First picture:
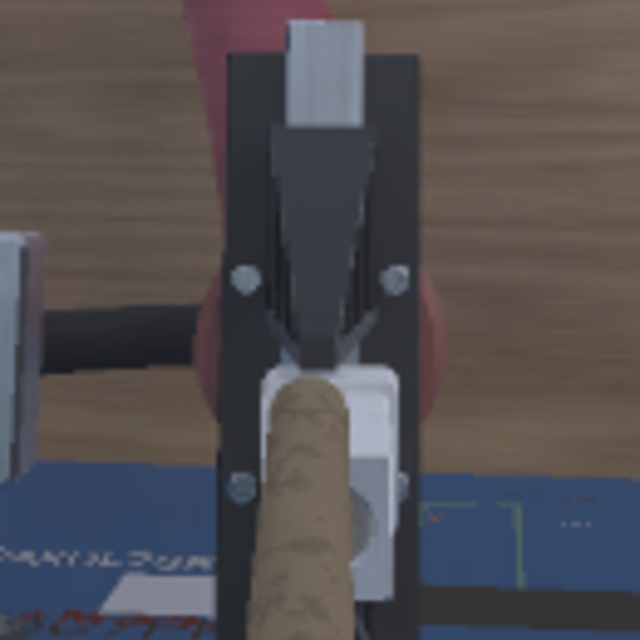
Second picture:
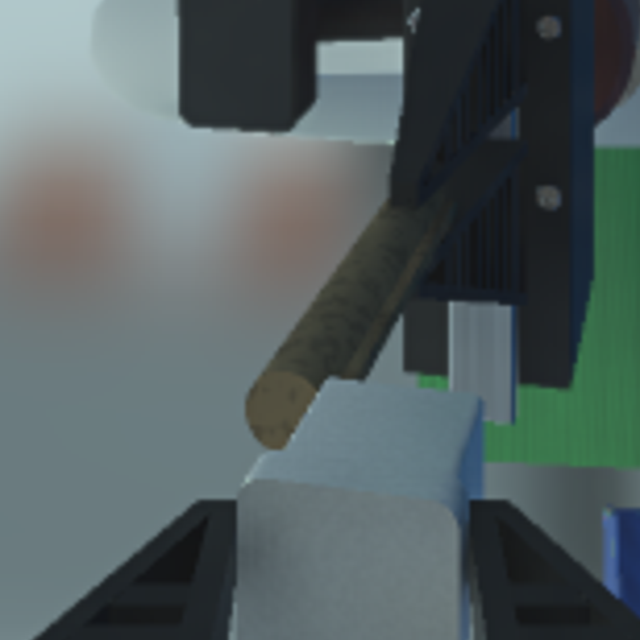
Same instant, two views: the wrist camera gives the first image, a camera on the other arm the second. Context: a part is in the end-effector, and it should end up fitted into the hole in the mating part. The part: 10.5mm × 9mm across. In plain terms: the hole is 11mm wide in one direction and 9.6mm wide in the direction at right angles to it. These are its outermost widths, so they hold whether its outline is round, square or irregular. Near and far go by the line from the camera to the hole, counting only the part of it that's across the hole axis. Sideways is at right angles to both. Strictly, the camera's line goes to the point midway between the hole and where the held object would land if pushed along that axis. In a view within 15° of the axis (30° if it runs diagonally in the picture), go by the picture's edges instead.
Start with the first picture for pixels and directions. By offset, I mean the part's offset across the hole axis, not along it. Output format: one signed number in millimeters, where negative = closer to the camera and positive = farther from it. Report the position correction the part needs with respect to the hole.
13
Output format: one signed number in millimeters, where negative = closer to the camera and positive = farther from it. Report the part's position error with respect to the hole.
-13
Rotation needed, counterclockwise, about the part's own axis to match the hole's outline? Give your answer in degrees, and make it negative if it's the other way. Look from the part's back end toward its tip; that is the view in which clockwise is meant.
0
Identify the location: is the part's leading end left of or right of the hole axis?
left
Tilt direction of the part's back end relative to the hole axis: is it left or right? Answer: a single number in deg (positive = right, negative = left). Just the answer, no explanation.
0
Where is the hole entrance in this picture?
x=329, y=528
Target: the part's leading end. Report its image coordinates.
x=308, y=415
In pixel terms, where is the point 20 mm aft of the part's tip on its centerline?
x=306, y=491
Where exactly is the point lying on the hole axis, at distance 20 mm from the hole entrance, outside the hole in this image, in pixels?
x=329, y=618
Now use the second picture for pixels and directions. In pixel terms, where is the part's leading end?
x=284, y=413
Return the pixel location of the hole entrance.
x=403, y=451
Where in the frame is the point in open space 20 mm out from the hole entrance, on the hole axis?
x=439, y=369
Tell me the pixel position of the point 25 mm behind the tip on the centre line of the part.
x=344, y=320
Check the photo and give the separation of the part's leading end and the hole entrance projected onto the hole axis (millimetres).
0
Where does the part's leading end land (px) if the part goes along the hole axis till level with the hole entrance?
x=284, y=413
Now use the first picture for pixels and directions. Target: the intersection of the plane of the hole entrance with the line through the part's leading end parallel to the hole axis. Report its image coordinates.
x=308, y=415
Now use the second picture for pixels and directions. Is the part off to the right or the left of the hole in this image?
The left
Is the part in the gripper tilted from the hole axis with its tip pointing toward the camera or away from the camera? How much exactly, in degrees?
0°
